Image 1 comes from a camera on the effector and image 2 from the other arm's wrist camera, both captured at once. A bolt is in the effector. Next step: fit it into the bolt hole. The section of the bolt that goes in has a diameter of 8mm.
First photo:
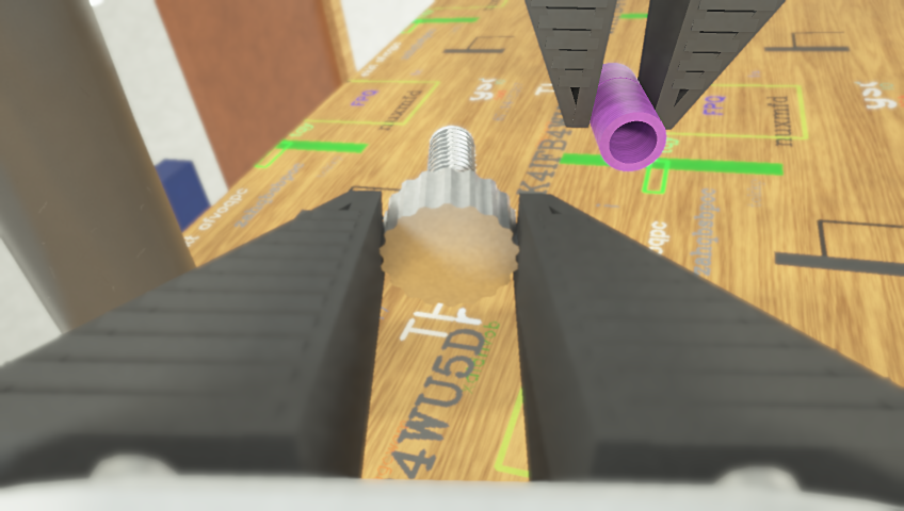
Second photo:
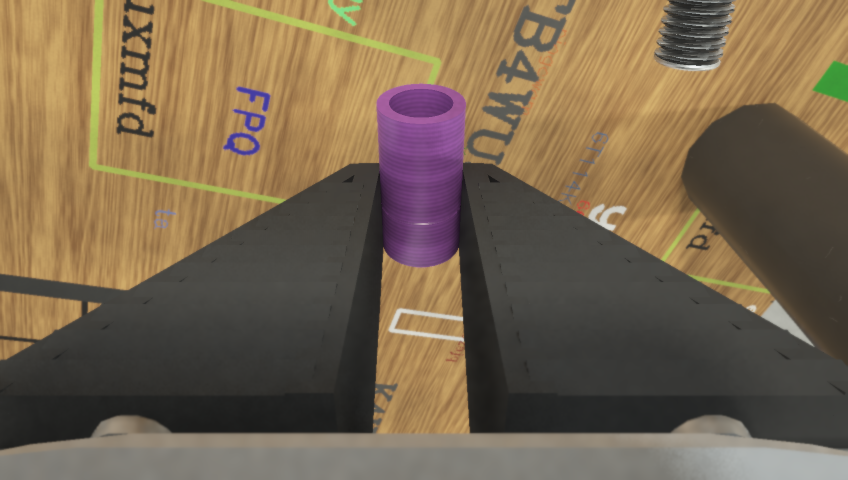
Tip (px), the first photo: (452, 144)
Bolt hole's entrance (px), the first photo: (633, 142)
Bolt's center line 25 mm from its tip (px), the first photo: (449, 241)
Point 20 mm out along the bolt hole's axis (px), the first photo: (660, 202)
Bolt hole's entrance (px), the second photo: (421, 102)
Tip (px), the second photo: (685, 61)
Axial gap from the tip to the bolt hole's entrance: 6.6 mm
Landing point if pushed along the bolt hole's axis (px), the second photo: (672, 110)
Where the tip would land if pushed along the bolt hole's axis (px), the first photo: (452, 127)
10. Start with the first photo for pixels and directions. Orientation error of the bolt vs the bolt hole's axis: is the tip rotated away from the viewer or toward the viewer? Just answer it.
Toward
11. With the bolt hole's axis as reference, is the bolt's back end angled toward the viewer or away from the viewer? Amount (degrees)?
Away, 5.1°
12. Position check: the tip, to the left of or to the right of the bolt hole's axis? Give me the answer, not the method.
Left
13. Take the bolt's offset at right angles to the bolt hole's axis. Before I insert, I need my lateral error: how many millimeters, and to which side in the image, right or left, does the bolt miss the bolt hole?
30.3 mm, left
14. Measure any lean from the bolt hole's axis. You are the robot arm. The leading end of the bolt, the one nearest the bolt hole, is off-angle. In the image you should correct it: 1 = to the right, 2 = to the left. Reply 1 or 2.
2
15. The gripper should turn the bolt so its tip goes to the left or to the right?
So the tip goes to the left.
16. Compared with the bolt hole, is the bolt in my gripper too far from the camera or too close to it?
It's too close to the camera.
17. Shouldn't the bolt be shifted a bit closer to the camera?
No
